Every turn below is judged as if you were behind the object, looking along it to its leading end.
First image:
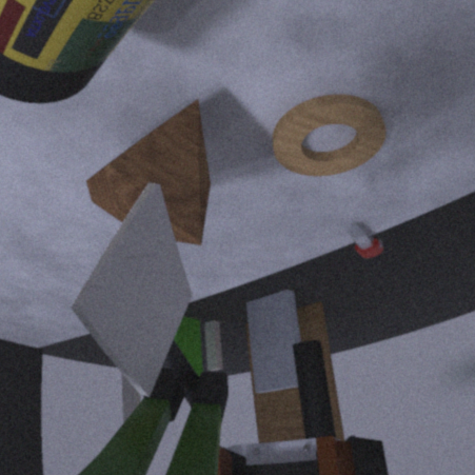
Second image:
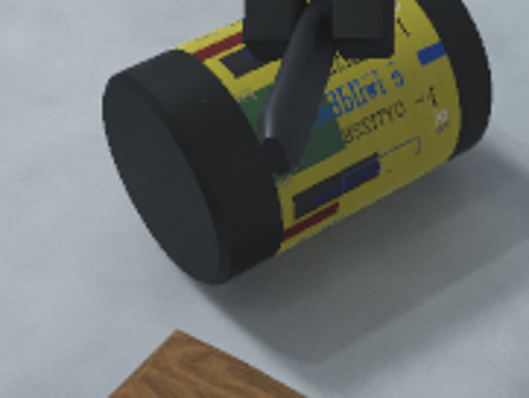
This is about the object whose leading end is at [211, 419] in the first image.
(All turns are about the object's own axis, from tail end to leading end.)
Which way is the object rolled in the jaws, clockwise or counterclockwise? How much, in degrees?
13° clockwise

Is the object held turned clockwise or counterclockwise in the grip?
Clockwise
